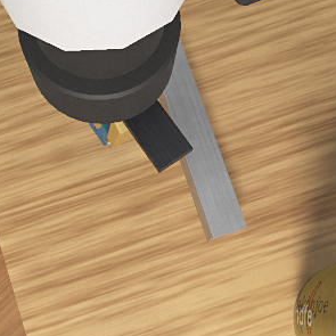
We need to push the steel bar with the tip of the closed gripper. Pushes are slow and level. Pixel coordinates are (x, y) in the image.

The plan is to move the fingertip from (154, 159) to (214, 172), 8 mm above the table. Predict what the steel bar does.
It slides, and turns counterclockwise by about 20° (seen from above).
